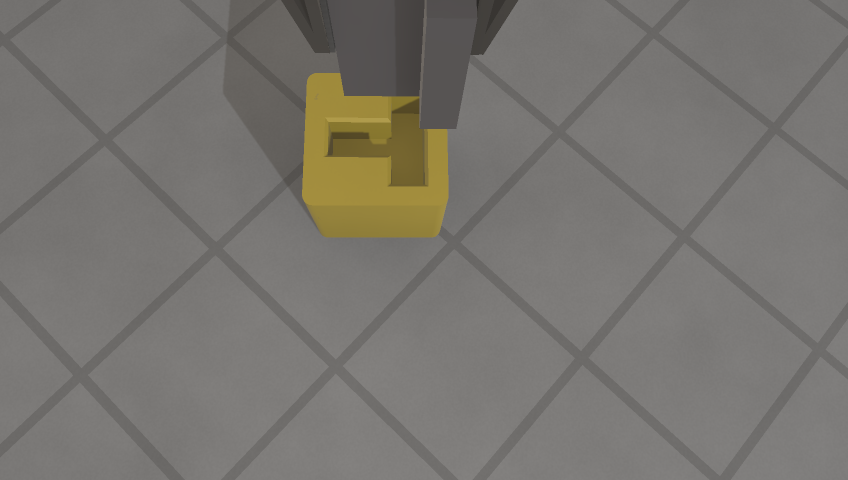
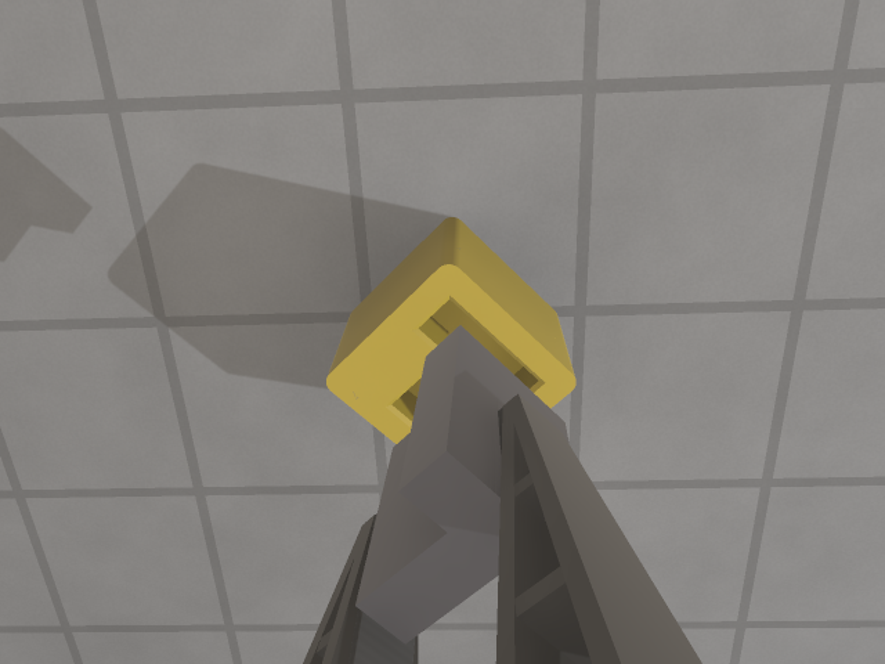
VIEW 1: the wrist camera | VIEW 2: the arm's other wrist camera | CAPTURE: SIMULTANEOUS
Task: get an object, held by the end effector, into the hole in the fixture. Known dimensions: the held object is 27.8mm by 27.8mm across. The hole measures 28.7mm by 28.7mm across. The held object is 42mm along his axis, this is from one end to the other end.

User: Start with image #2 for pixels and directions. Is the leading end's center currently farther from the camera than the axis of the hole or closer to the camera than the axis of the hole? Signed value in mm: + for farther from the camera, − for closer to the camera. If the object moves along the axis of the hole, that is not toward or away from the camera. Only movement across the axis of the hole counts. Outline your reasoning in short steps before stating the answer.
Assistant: Image #2: leading end at (460, 420), hole at (450, 382)
Image #1: leading end at (399, 79), hole at (376, 137)
Let g be the gap along the axis, d the offset away from image #2's camera, and s the offset to the right in image #2
s ≈ 2.4 mm
In image #2 it looks 7.0 mm out along the axis: 0.48 g + 0.88 d - 0.01 s = 7.0
In image #1 it looks 13.9 mm out along the axis: 0.41 g - 0.55 d - 0.72 s = 13.9
Solving: g = 28.2 mm, d = -7.4 mm
Final answer: -7.4

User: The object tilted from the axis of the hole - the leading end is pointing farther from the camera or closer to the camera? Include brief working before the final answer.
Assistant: Leading end at (460, 420)
30 mm back along its center line: (452, 520)
If it were straight, that would be at (459, 525)
The difference has a component of 4.5 px closer to the camera
At about 5.25 px/mm, that's 4.5 / 5.25 = 0.9 mm
Its tail end leans asin(0.9 / 30) = 2° that way, so its leading end points farther from the camera
Final answer: farther
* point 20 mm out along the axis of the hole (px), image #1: (373, 105)
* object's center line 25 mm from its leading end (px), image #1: (399, 13)
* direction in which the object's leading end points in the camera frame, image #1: [-0.03, 0.29, 0.96]
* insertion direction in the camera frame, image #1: [-0.04, 0.25, 0.97]
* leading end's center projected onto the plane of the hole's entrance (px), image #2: (461, 354)
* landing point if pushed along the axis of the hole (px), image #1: (399, 127)

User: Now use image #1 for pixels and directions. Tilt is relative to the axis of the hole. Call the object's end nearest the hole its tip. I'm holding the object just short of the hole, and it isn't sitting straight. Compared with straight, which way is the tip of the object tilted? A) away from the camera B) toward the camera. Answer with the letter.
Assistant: B

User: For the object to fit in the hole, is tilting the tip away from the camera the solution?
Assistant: Yes
